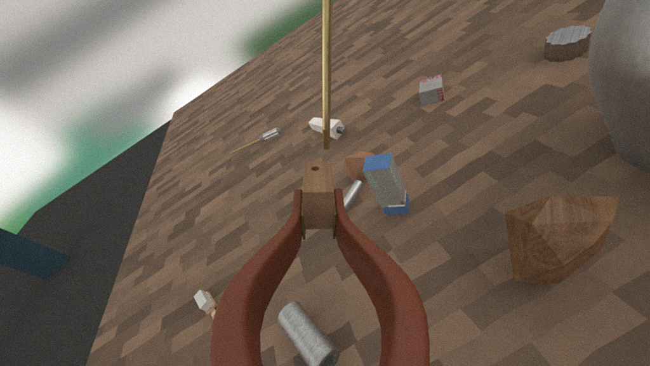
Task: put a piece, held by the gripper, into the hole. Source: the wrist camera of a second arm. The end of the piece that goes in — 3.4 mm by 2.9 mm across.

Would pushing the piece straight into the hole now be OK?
Not yet. Turn the piece 18 degrees clockwise, as seen from its tail end. Shift the piece 5.3 mm to the left and 2.6 mm away from the viewer. Then slide it straight in.
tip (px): (326, 148)
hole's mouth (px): (315, 168)
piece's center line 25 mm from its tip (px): (326, 93)
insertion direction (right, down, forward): [0.00, 0.79, 0.62]
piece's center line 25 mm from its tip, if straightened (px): (326, 93)
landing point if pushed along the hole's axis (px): (326, 171)
